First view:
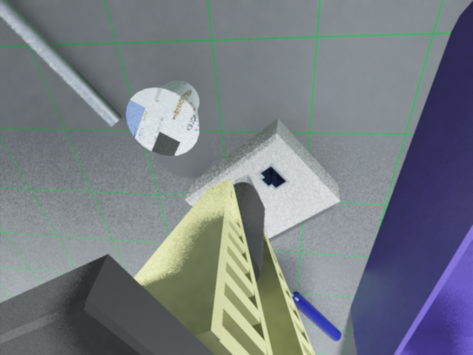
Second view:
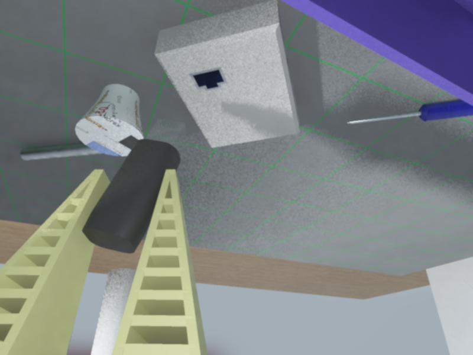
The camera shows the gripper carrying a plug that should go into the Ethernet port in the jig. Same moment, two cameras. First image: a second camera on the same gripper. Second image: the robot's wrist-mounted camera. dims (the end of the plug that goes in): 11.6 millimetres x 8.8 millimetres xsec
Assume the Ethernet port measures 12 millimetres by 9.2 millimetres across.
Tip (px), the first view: [247, 188]
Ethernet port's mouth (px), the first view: [273, 177]
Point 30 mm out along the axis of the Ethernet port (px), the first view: [269, 218]
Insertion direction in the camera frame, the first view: [0.14, -0.60, 0.79]
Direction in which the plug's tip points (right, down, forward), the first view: [0.10, -0.35, 0.93]
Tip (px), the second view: [173, 126]
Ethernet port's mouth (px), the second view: [208, 78]
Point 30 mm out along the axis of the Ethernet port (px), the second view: [204, 133]
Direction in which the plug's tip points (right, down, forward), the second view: [0.23, -0.75, 0.62]
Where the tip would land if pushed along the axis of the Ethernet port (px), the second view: [178, 86]
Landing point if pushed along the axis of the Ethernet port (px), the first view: [253, 158]

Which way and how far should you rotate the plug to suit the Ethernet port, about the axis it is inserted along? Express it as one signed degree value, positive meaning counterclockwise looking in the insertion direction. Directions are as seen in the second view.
+15°

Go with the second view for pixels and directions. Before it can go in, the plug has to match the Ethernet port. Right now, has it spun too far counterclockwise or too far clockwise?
clockwise

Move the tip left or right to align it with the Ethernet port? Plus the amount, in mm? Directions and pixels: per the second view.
Right, 12.6 mm

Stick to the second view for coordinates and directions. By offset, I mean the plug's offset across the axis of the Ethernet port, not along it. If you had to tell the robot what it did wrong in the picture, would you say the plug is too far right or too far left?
I'd say it's too far left.

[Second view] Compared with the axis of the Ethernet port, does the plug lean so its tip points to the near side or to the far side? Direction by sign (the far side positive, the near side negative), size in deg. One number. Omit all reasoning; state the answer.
7

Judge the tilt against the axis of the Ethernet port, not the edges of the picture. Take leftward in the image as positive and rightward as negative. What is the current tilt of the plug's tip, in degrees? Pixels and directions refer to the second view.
-15°

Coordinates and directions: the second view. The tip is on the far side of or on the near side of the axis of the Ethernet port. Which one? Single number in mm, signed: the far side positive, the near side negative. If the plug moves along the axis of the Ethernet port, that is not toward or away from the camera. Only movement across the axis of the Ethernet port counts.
7.2

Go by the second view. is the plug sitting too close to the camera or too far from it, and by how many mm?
too far from the camera, 7.2 mm
